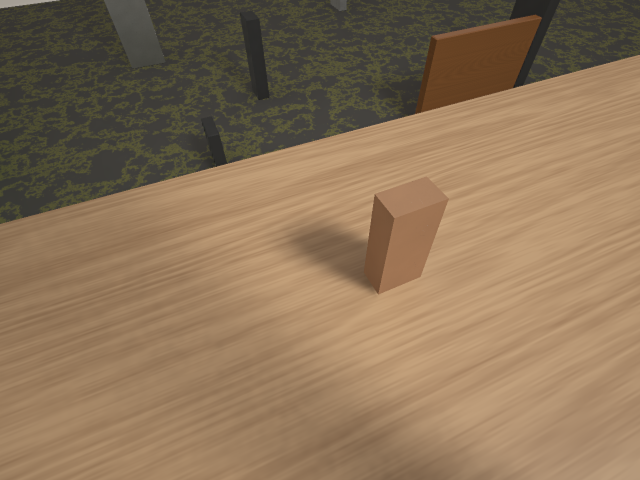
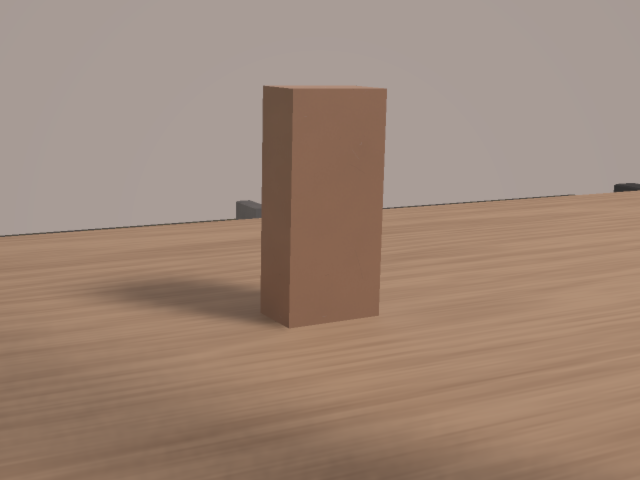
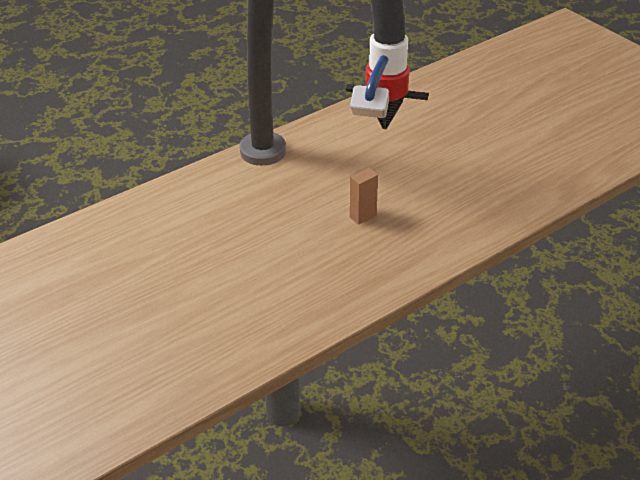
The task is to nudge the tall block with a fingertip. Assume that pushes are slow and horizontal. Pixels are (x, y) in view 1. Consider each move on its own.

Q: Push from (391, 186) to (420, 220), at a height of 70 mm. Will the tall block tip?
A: Yes.

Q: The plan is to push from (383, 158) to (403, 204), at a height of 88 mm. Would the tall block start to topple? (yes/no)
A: yes
